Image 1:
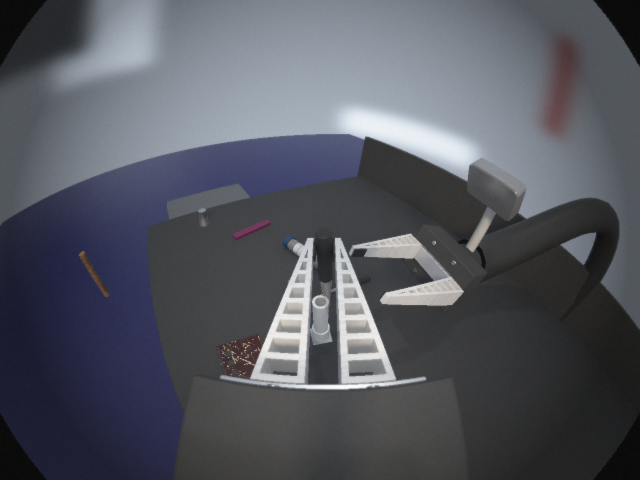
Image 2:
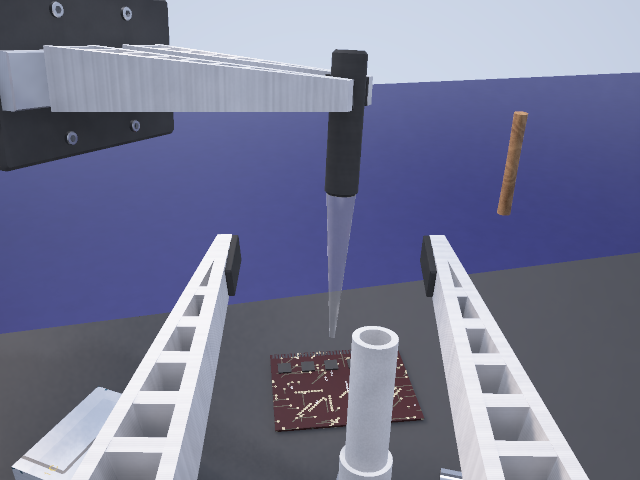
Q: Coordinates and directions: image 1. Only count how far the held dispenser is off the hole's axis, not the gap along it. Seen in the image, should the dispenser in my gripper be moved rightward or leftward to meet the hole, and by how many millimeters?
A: Leftward, 6.9 mm
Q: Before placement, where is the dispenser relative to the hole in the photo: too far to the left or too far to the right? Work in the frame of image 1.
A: It's too far to the right.
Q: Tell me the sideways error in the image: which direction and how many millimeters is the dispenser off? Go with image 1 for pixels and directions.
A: Right, 6.9 mm
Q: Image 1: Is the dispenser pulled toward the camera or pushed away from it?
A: pulled
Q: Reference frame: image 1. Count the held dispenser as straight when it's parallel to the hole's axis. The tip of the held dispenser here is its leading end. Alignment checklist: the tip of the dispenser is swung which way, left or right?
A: right
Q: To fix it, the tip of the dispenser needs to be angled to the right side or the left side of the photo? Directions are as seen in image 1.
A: It needs to be angled to the left side.
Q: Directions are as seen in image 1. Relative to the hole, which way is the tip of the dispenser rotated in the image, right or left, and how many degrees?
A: Right, 2 degrees
